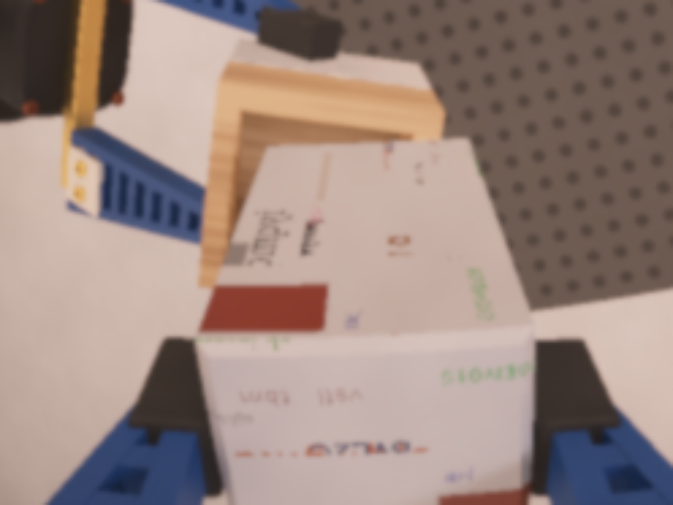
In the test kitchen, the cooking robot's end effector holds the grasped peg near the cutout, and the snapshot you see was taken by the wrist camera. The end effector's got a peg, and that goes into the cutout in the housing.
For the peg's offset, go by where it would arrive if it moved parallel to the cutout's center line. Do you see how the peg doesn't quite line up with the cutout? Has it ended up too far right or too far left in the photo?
It's ended up too far right.
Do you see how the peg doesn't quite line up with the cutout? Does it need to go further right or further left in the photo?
It needs to go further left.
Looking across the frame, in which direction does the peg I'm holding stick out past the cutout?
To the right.
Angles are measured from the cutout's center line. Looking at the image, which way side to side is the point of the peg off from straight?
Right
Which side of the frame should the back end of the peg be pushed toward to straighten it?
Right
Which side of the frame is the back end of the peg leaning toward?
Left
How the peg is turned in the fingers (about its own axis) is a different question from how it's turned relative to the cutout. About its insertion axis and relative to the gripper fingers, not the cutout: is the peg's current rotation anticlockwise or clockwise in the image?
anticlockwise
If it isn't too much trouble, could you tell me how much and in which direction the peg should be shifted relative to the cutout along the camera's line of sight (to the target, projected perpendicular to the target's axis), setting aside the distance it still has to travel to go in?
5 mm away from the camera
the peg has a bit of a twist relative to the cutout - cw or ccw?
ccw
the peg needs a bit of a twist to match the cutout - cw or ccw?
cw
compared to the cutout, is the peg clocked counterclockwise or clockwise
counterclockwise
